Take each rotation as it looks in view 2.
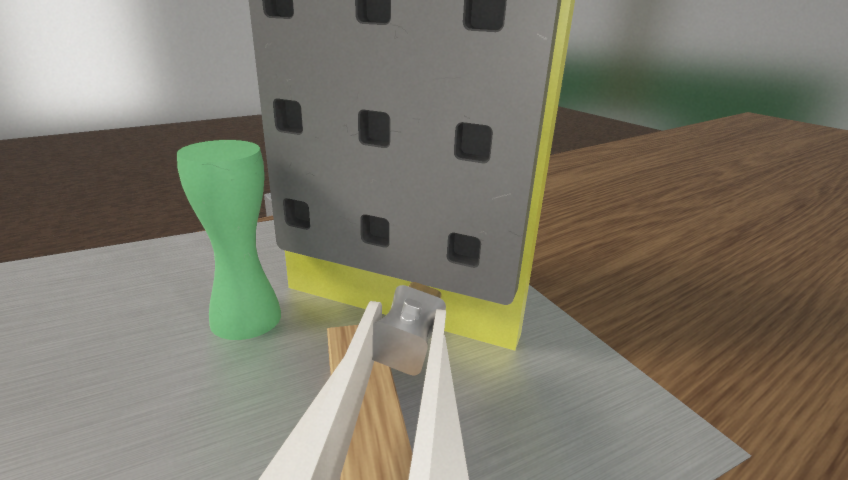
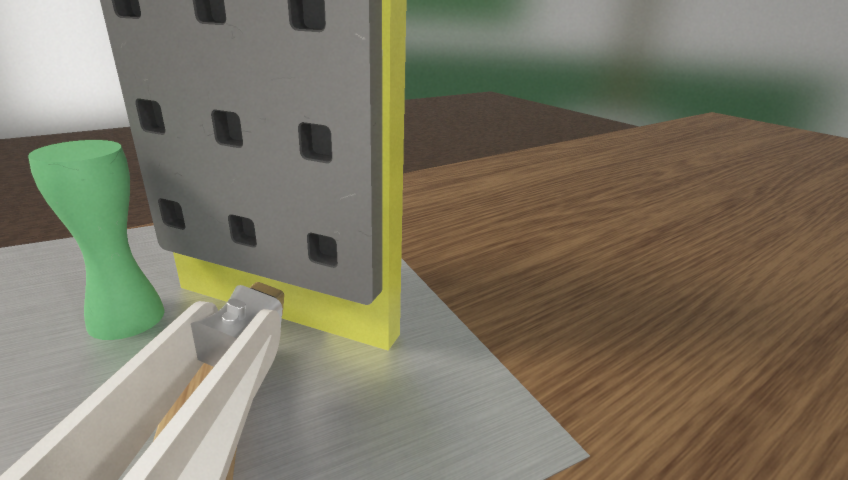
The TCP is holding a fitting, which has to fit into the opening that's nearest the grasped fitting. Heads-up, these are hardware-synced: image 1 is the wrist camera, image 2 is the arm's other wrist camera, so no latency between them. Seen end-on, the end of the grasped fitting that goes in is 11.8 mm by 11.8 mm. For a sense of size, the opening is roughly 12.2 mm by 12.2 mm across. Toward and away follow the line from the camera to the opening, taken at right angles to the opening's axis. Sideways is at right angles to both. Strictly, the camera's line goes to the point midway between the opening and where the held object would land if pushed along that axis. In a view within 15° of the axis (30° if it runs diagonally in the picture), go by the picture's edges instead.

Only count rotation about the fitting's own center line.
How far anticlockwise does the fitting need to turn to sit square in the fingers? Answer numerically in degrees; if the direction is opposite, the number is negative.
9
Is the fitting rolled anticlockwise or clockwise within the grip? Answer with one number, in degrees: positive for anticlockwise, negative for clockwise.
-9
